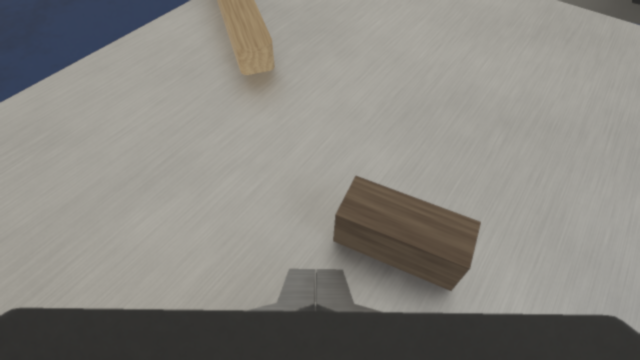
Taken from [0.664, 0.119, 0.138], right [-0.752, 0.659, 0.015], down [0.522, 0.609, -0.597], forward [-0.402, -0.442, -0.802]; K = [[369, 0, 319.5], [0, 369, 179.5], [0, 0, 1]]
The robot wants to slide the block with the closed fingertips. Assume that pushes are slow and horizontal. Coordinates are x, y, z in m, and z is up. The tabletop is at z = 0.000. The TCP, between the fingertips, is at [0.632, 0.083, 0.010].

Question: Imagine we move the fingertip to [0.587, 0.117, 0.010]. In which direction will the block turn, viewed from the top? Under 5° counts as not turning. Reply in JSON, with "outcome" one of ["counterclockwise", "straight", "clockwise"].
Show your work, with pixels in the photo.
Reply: The push goes from [315, 287] to [470, 275].
In the photo, it goes mostly right.
The center of mass is at [402, 232].
The push's line passes below the center of mass.
Pushing right, below the center of mass, turns it counterclockwise.
Answer: {"outcome": "counterclockwise"}

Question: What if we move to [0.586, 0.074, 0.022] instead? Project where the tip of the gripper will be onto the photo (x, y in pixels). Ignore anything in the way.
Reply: [390, 182]
